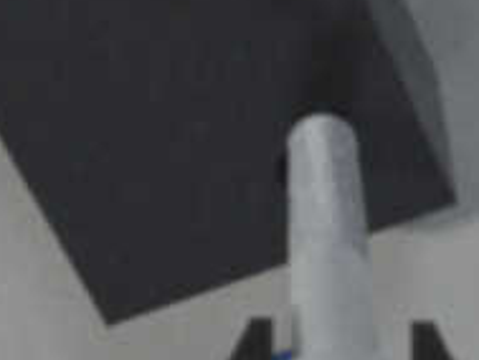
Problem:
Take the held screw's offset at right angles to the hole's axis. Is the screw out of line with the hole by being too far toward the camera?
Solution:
Yes
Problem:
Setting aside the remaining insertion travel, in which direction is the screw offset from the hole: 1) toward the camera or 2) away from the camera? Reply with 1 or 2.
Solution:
1
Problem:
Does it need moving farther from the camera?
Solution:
Yes.
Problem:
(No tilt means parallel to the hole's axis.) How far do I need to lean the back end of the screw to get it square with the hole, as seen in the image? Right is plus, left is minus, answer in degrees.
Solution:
-3°
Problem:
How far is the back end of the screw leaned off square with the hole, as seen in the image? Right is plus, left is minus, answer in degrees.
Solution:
3°
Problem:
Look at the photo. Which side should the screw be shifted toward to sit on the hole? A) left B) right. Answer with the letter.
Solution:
A
